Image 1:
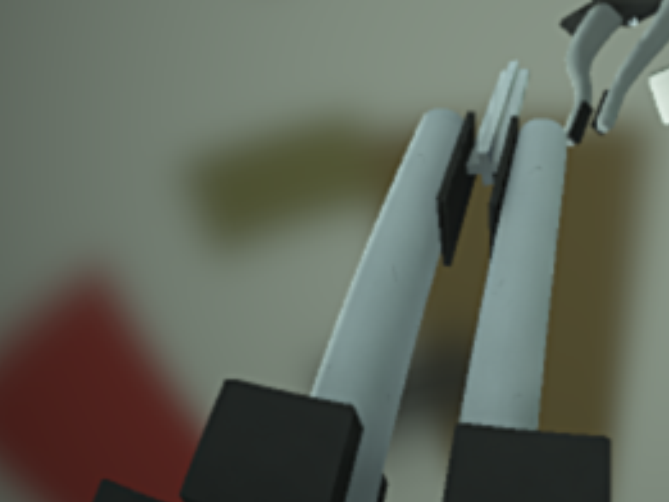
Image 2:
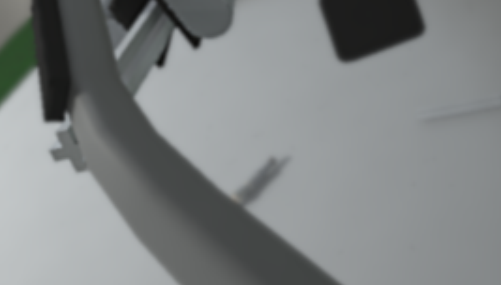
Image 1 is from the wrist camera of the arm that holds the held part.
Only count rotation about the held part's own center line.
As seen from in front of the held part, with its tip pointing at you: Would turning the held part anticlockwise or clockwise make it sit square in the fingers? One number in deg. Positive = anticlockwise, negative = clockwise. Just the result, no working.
+10.4
